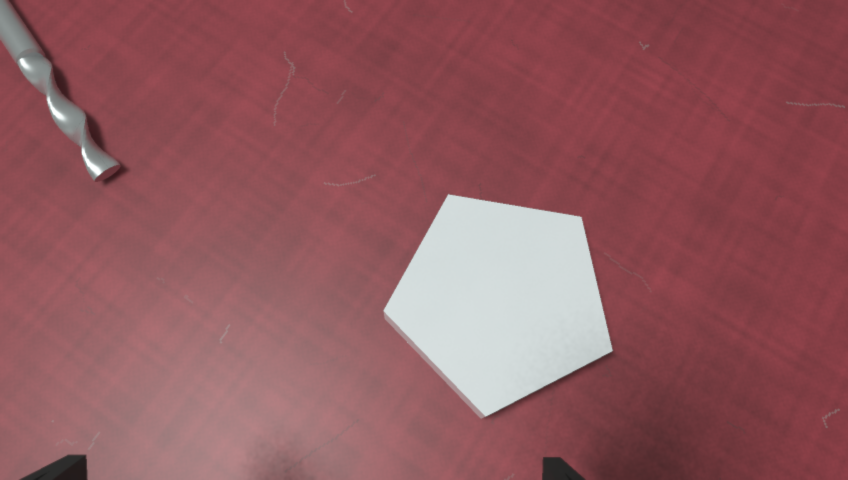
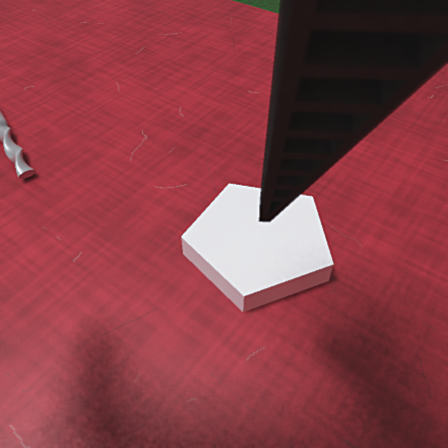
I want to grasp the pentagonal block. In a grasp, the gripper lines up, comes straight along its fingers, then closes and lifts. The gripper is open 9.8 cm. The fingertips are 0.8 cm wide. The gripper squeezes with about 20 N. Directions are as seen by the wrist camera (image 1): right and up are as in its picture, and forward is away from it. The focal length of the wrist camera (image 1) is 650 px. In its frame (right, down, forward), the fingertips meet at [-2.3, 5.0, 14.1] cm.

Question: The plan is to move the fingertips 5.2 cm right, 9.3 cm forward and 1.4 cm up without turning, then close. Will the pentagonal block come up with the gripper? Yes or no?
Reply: Yes
